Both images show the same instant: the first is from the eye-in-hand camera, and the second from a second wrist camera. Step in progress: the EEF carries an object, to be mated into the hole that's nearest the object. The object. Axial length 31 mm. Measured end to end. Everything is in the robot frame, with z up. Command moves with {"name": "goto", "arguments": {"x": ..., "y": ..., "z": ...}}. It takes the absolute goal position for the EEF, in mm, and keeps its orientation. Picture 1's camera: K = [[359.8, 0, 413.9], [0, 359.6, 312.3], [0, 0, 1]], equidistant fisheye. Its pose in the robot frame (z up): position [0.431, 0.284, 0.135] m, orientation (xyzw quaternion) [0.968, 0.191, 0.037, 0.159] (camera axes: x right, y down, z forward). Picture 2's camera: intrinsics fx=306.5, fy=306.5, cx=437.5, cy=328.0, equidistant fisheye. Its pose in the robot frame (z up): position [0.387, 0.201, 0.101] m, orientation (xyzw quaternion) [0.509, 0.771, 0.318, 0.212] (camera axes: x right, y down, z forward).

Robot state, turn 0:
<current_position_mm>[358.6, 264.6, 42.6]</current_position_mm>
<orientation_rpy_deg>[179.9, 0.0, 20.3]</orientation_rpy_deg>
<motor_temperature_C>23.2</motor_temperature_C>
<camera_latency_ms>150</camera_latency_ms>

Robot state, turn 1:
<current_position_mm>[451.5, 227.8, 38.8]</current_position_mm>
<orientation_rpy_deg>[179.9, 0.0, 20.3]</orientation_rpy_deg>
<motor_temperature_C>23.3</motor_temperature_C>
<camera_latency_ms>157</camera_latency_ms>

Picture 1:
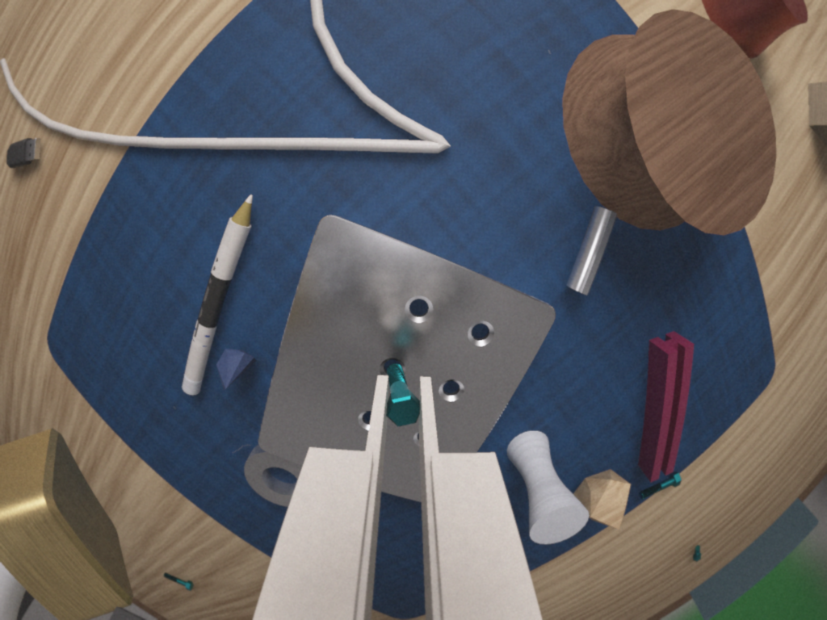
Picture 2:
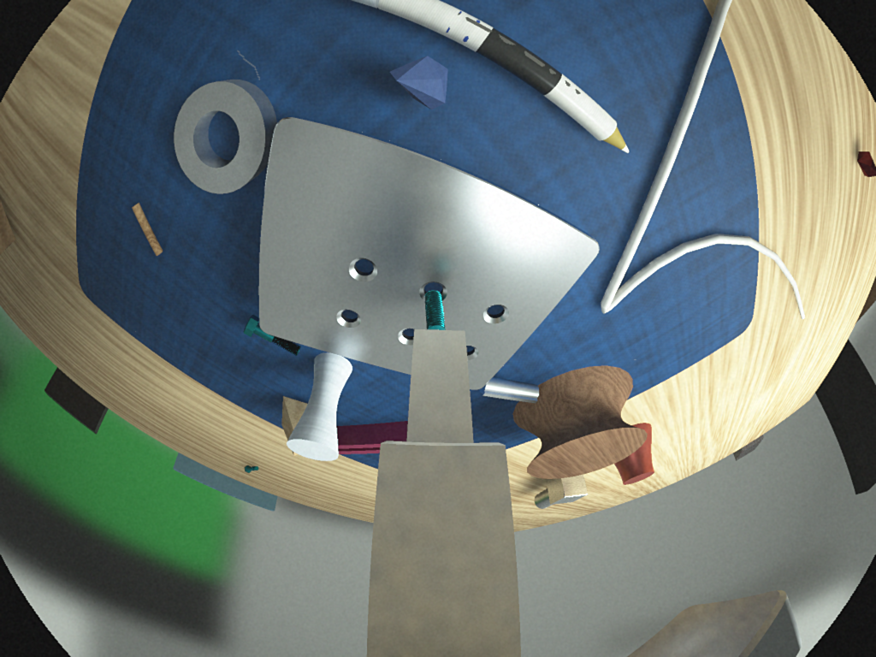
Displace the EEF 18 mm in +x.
{"name": "goto", "arguments": {"x": 469.5, "y": 227.8, "z": 38.8}}
